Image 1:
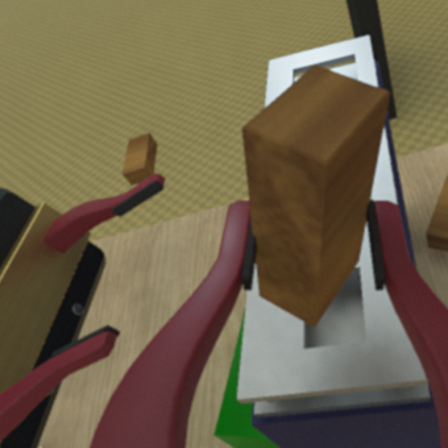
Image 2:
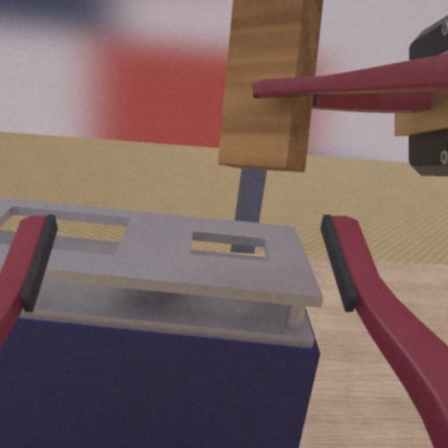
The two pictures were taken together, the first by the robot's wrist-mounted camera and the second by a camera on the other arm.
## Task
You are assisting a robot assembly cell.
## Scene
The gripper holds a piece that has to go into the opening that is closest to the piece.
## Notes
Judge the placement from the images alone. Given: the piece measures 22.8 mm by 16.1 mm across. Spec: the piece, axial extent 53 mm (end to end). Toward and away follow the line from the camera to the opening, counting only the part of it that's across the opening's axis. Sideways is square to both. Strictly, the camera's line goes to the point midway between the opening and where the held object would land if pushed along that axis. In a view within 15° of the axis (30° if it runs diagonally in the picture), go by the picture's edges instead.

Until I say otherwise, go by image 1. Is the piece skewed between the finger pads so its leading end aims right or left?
Left

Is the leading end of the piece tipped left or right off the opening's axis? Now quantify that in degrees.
16 deg left

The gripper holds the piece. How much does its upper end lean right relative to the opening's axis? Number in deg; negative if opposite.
16

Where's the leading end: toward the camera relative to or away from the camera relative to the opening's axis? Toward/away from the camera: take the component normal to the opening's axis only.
Toward

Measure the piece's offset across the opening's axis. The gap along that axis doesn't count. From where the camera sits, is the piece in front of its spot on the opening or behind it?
in front

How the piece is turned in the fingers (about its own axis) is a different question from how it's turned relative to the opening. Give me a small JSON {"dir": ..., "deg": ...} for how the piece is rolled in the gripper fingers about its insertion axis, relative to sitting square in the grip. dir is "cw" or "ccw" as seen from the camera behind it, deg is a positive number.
{"dir": "cw", "deg": 31}

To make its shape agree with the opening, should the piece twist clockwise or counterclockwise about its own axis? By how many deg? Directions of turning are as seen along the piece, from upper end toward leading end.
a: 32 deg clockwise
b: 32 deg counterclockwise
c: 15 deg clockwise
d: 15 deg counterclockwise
b

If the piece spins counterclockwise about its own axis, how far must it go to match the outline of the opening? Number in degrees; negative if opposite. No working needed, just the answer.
32
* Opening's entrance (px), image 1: [332, 306]
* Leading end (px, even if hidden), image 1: [310, 279]
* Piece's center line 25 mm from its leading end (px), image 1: [314, 215]
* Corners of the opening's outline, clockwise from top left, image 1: [303, 275], [360, 266], [366, 341], [303, 349]
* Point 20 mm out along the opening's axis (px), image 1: [316, 272]
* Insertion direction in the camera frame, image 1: [0.26, 0.62, 0.74]
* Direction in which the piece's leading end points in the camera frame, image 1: [-0.03, 0.65, 0.76]
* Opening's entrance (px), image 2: [229, 245]
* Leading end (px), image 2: [261, 168]
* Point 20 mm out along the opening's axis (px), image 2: [237, 189]
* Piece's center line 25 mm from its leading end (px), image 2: [269, 88]
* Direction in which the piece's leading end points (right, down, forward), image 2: [-0.09, 0.99, 0.09]
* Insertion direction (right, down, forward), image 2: [-0.09, 0.92, 0.38]
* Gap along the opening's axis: 27.3 mm
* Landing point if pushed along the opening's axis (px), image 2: [249, 247]
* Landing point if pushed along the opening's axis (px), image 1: [335, 326]
